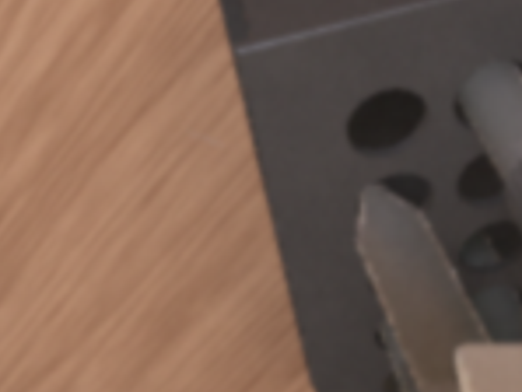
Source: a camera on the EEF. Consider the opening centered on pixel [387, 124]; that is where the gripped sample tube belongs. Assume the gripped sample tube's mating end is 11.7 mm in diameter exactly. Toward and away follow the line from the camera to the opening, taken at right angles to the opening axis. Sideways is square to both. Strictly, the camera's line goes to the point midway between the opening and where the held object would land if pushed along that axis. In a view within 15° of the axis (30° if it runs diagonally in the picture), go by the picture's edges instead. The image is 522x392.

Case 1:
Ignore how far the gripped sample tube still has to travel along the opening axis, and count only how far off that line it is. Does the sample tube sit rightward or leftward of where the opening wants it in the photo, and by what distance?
Leftward, 7 mm

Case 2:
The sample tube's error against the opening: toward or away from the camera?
Away

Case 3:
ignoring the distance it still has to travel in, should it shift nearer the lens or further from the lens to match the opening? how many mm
nearer the lens, 2 mm

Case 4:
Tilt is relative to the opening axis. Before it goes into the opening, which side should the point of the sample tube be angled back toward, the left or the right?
It should be angled back toward the right.
